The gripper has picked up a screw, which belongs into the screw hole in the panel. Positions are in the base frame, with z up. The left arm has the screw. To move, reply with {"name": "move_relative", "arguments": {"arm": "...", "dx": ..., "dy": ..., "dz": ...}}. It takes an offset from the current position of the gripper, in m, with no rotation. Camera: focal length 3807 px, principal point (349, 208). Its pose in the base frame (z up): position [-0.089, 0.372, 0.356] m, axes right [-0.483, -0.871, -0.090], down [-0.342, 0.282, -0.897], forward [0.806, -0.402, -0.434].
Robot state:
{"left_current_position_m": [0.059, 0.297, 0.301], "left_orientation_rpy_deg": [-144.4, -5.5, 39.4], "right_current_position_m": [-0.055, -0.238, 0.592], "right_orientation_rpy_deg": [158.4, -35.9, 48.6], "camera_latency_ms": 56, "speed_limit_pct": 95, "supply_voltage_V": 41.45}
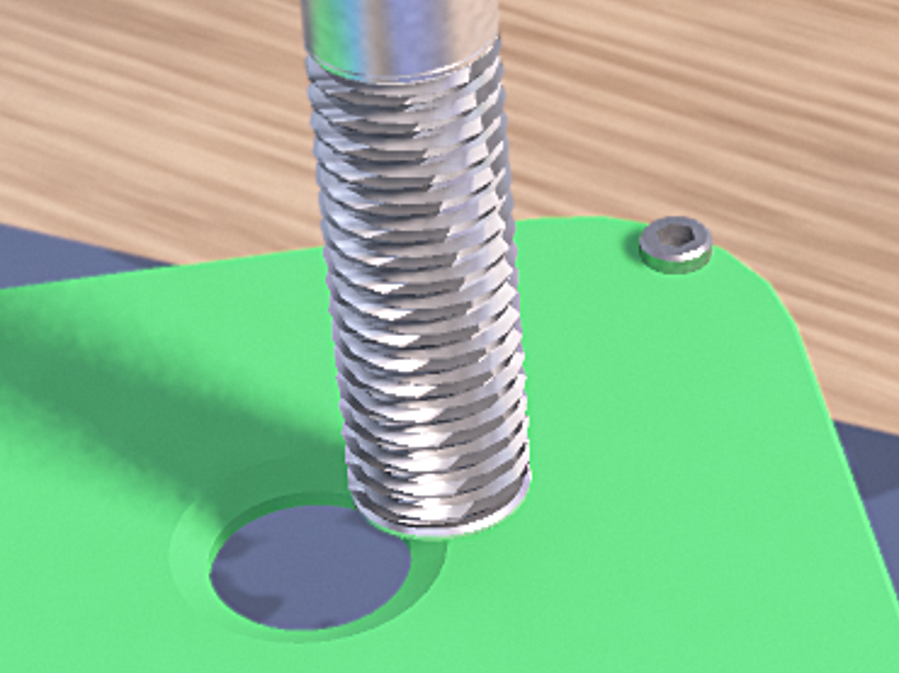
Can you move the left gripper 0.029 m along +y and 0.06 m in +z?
{"name": "move_relative", "arguments": {"arm": "left", "dx": 0.000, "dy": 0.029, "dz": 0.060}}

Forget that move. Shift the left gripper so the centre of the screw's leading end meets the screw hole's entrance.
{"name": "move_relative", "arguments": {"arm": "left", "dx": 0.005, "dy": 0.006, "dz": -0.004}}
